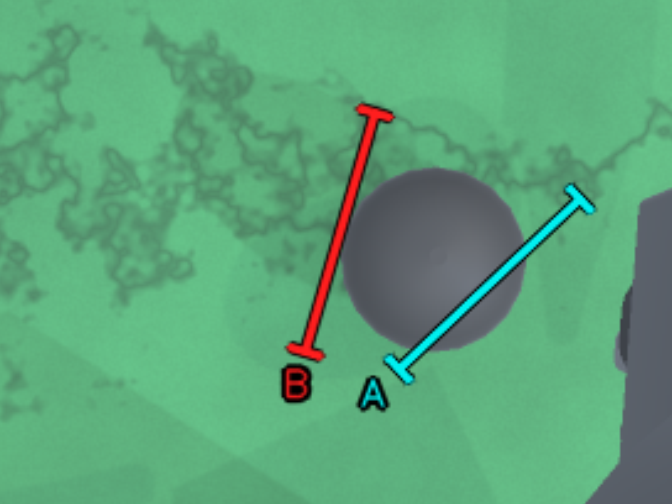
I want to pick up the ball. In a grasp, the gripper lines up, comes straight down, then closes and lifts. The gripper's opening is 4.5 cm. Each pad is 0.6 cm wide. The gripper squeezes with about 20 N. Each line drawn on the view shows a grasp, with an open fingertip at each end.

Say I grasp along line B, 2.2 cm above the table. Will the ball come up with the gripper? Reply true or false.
false
